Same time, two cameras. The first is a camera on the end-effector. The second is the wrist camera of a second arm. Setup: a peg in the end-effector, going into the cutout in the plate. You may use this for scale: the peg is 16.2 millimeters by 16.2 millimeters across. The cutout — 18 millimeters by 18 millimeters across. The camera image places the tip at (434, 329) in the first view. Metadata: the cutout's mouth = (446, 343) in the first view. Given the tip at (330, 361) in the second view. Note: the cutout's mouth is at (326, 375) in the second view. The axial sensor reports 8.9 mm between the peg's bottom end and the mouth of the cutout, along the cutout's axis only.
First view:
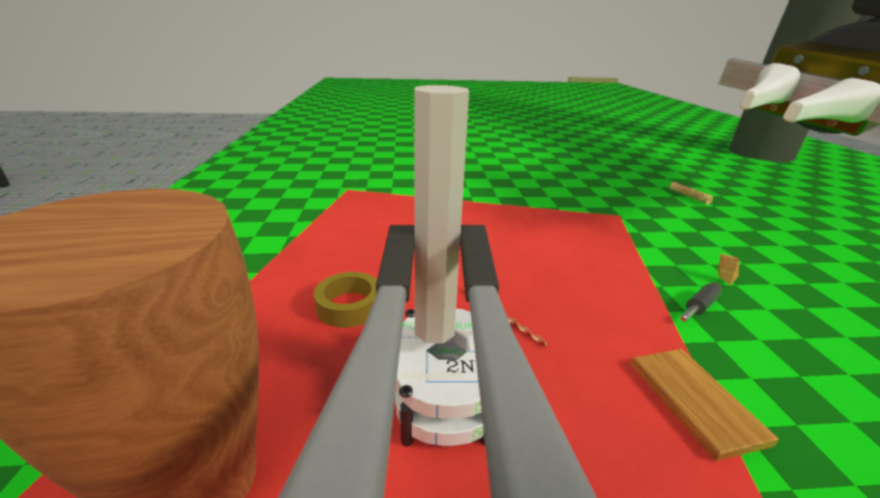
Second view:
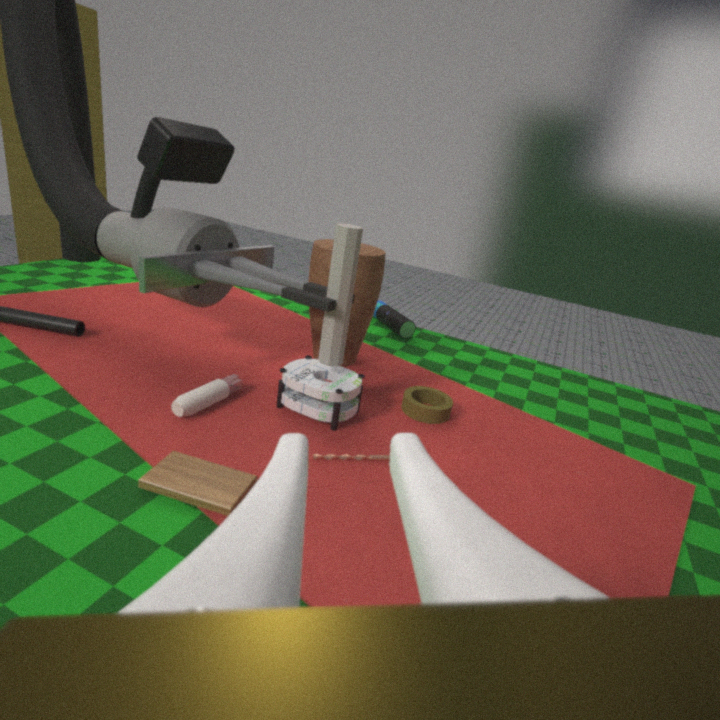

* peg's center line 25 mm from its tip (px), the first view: (436, 279)
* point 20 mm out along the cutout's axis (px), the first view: (448, 306)
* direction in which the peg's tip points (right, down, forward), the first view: [-0.03, 0.88, 0.47]
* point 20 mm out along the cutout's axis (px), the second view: (330, 349)
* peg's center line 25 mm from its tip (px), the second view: (335, 328)
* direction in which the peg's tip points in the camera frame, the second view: [-0.15, 0.91, 0.39]
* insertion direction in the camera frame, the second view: [-0.15, 0.91, 0.39]
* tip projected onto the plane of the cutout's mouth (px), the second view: (328, 372)
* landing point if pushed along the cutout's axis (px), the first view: (434, 345)
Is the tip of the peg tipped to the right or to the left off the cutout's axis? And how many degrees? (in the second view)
0.3° left
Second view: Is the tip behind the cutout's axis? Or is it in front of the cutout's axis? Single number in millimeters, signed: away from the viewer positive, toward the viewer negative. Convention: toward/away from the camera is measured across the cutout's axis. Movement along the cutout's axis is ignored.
5.6
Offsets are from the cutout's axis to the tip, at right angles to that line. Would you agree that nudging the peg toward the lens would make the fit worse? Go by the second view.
No
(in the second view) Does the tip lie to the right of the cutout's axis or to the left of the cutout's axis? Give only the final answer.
right
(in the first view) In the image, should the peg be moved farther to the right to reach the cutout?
Yes
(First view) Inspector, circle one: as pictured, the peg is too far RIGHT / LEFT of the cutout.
Left
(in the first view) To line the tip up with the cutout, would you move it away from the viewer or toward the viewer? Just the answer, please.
away
